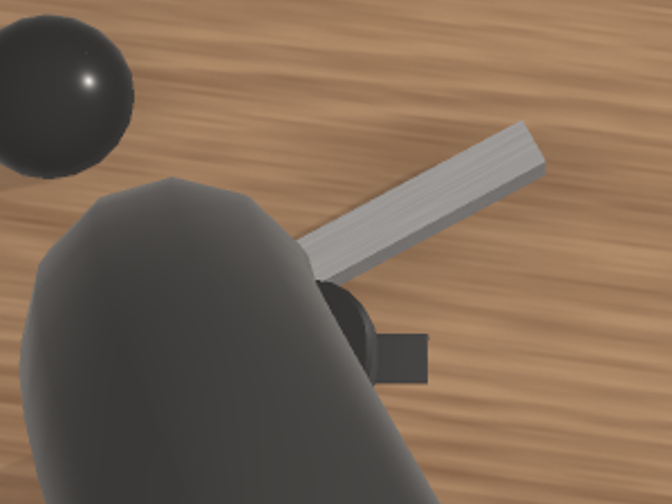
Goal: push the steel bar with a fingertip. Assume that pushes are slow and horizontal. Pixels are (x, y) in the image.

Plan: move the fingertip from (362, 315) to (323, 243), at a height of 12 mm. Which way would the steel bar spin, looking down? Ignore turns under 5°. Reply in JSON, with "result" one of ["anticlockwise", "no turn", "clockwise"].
{"result": "clockwise"}
